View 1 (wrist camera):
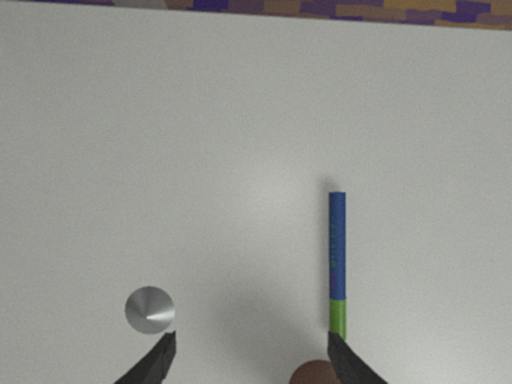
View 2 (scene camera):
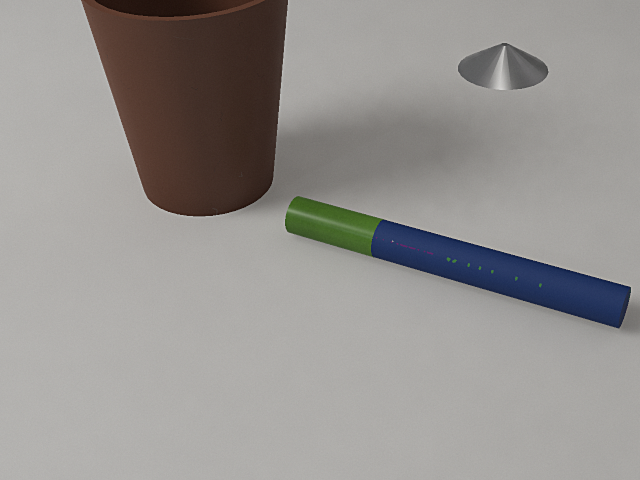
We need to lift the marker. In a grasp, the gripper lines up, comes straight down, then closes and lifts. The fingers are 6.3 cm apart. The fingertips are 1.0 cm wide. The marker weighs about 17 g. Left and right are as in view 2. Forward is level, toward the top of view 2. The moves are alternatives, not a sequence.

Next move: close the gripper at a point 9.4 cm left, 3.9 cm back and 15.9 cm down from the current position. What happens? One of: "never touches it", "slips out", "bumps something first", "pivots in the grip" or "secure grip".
never touches it

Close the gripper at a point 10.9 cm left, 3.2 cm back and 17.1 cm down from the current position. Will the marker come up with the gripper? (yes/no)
yes

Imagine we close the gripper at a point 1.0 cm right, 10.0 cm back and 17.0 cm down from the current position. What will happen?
The fingers miss it, and close on air.
